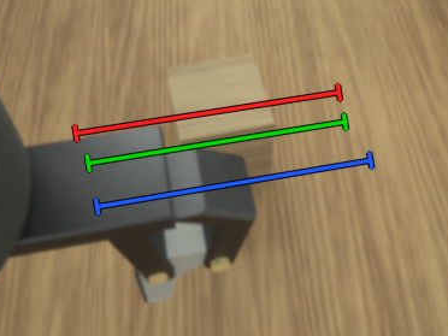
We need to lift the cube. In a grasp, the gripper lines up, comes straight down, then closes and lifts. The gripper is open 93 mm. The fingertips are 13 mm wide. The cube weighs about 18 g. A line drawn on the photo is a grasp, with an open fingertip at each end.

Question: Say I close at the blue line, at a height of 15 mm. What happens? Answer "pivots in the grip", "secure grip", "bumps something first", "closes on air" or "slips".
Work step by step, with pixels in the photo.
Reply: Open fingertips: [97, 206] and [370, 160]
Way in: clear.
Between the pads: nothing. They close 3 mm to the side of it.
Answer: closes on air
